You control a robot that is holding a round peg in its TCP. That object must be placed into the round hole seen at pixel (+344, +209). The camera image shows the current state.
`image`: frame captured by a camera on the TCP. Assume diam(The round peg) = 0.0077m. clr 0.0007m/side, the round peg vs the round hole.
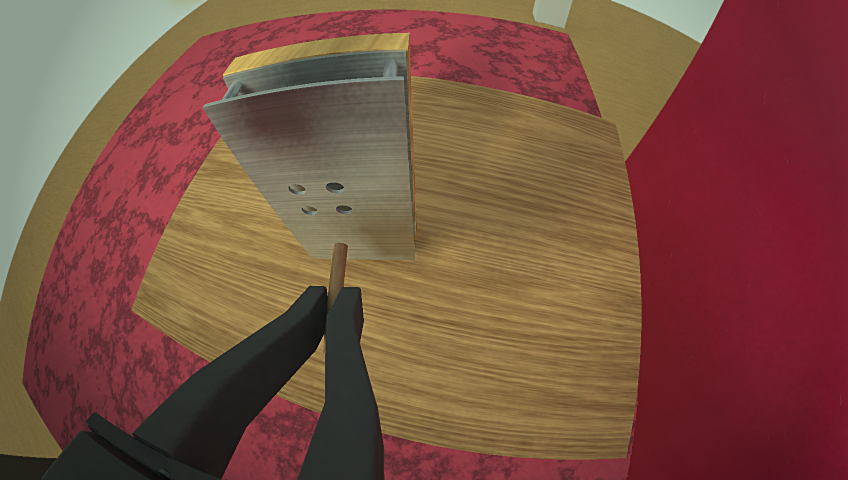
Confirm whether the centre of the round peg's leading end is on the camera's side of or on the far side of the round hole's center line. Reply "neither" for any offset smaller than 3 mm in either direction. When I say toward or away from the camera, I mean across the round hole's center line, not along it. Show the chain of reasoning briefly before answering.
Tip at (340, 245), round hole at (344, 209)
Gap along the axis ≈ 16.4 mm
Pushed straight in, it lands at (344, 218)
Its miss has a component of 8.9 px away from the camera
Scale that way ≈ 0.92 px/mm
Offset = 8.9 / 0.92 = 9.7 mm
Answer: far side
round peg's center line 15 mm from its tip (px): (337, 272)
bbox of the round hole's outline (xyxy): [335, 205, 352, 214]
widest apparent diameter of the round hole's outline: 17 px
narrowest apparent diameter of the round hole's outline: 9 px
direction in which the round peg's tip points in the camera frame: [0.00, -0.90, 0.43]
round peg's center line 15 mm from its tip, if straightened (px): (337, 272)
